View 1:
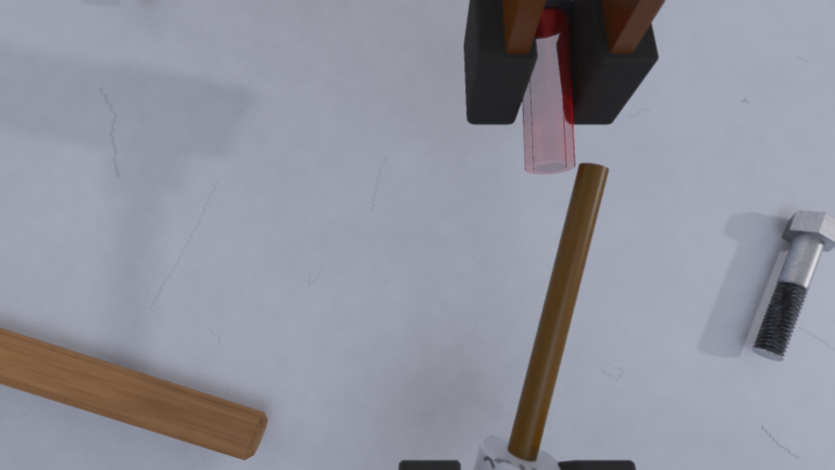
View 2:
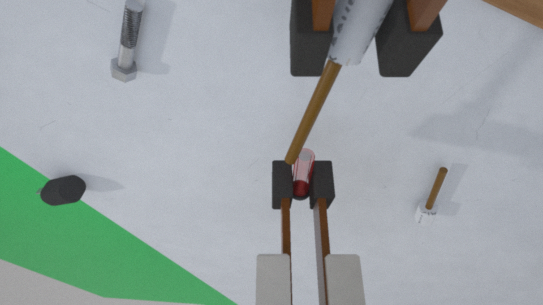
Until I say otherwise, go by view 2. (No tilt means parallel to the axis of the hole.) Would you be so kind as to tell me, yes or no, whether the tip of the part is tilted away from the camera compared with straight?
No
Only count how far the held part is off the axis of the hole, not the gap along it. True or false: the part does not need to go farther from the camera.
False
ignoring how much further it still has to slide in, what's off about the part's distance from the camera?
it's too close
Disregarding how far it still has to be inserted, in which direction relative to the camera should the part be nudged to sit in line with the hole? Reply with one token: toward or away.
away
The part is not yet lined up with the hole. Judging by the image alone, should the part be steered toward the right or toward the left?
Toward the right
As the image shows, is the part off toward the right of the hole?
No
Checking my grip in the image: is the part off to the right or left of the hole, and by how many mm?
Left, 6.4 mm
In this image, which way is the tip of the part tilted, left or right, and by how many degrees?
Left, 14 degrees
